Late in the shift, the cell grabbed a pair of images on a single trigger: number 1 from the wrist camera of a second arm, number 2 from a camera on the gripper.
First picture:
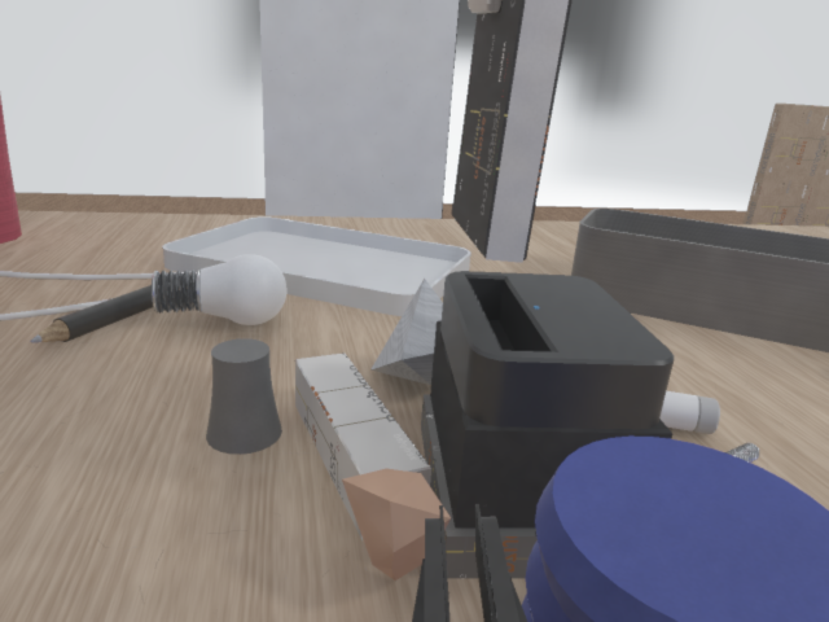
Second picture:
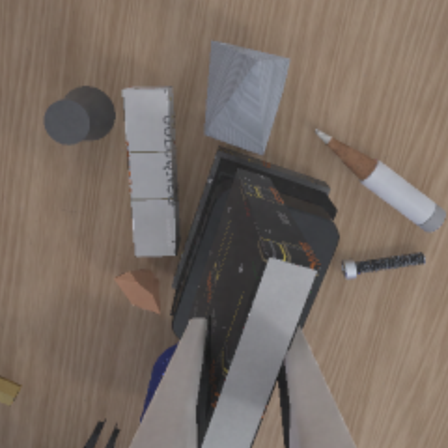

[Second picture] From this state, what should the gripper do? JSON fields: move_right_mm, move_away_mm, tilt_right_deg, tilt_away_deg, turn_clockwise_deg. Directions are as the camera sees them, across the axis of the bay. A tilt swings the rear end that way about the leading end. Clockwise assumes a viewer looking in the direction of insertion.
{"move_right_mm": -0.8, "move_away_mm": 21.1, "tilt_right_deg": -3, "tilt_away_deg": 1, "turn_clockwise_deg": 1}
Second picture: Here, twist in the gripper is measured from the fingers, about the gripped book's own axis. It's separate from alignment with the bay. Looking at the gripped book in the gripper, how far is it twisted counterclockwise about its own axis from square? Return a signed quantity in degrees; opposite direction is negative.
-18.0
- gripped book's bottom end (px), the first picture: [482, 236]
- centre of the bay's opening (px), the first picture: [504, 306]
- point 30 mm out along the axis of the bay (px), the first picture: [515, 220]
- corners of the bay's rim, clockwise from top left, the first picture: [467, 275], [504, 276], [553, 350], [504, 348]
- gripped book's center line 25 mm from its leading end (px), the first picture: [493, 166]
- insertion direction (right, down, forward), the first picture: [-0.06, 0.93, 0.36]
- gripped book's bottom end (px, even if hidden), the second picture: [228, 247]
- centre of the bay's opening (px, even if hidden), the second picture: [225, 274]
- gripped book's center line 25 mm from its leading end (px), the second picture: [231, 270]
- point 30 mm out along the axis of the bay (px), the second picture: [225, 305]
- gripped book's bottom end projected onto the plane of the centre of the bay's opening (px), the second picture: [228, 232]
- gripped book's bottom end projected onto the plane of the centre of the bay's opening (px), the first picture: [477, 286]
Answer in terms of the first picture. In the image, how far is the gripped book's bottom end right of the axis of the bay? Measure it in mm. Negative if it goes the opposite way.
-10.2
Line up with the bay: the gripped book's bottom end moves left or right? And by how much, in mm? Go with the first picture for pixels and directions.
10.2 mm right
